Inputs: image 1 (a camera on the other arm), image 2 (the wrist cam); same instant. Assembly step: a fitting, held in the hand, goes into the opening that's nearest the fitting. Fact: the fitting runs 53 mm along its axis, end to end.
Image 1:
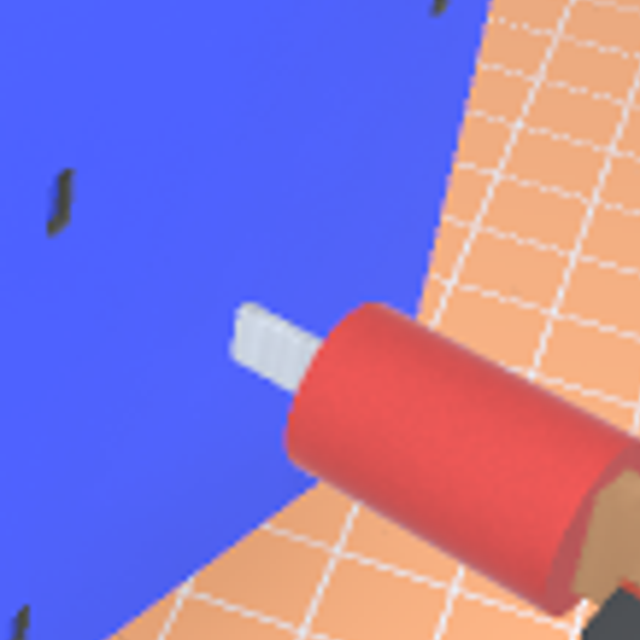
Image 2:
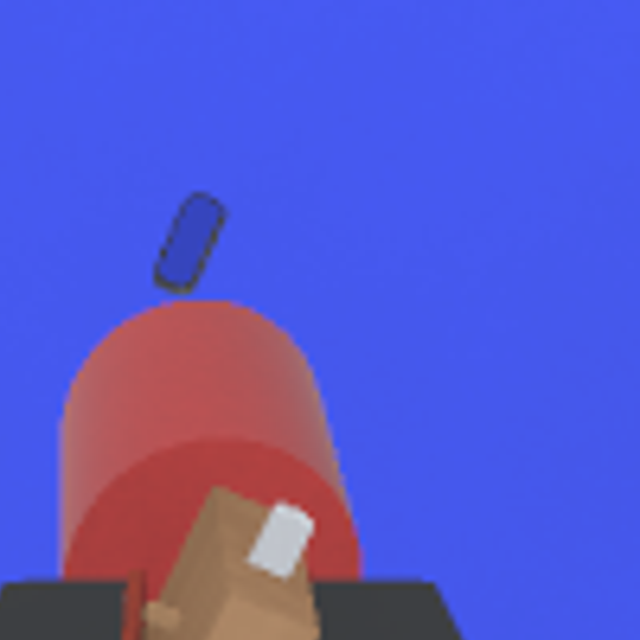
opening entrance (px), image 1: x=60, y=202
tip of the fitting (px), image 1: x=240, y=329
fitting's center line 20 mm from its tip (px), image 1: x=424, y=432
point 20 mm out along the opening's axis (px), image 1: x=220, y=304
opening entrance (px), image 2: x=189, y=245
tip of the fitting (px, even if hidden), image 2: x=184, y=376
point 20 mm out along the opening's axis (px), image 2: x=187, y=334
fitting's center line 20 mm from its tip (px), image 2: x=198, y=479
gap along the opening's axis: 22.1 mm
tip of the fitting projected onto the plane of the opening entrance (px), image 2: x=187, y=274
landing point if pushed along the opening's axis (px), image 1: x=64, y=216
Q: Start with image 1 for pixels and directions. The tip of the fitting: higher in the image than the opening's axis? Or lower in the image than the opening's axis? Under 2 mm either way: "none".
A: none
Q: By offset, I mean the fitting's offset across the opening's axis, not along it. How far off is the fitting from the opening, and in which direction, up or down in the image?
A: 1.0 mm down
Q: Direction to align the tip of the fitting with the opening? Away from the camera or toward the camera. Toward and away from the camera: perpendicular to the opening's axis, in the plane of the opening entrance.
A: toward
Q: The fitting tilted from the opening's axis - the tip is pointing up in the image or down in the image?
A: down
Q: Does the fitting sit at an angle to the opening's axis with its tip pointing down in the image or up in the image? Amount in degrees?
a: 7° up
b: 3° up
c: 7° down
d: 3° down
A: d
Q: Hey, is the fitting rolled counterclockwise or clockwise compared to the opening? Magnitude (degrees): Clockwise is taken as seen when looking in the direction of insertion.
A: 2° clockwise
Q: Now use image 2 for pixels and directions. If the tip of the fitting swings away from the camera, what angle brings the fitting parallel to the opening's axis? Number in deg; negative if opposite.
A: -2
